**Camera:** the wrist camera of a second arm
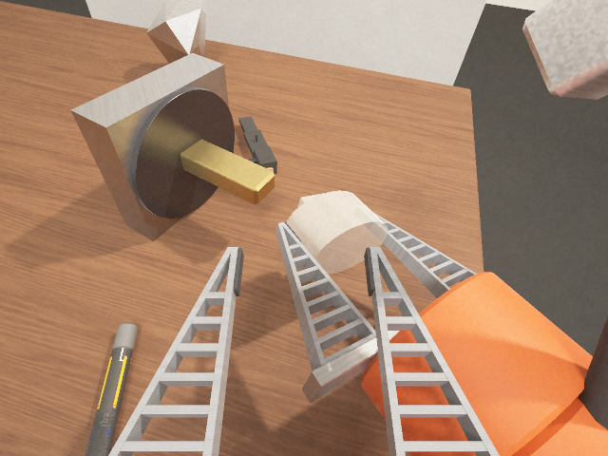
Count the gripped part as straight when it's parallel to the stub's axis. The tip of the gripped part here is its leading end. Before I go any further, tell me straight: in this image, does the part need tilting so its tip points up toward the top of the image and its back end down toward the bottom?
No

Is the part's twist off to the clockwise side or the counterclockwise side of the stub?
clockwise

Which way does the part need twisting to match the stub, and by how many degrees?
Counterclockwise, 15°

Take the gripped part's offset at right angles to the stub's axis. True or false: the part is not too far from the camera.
True

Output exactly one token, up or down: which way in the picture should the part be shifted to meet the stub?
down

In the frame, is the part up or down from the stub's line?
It's up from the line in the frame.

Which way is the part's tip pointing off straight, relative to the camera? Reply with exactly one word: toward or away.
away

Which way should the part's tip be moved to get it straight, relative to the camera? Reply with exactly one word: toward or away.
toward
